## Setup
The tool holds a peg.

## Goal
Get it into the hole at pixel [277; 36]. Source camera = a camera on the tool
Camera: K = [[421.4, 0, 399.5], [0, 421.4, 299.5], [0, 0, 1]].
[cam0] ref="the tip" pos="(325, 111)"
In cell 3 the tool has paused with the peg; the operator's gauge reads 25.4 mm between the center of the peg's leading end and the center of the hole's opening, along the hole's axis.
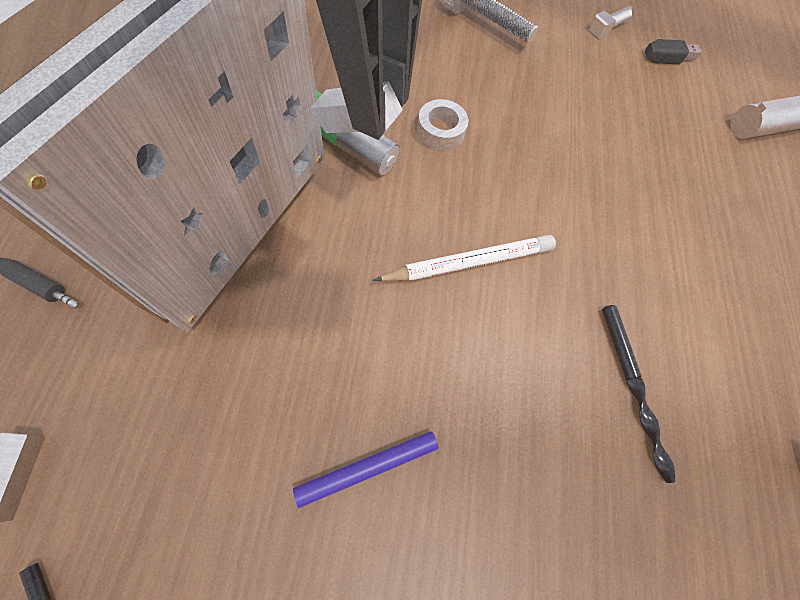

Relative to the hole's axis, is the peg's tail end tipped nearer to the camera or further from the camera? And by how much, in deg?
30° nearer
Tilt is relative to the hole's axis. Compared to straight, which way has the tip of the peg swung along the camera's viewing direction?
Away from the camera
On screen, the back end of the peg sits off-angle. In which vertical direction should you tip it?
Down
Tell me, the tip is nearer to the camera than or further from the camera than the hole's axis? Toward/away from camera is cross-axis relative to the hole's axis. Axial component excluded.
Further
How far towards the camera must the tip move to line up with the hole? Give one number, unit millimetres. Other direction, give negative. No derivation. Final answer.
+4
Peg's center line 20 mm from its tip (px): (360, 108)
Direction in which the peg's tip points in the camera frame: [-0.73, -0.24, 0.64]
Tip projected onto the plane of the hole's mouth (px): (270, 85)
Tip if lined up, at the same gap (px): (336, 64)
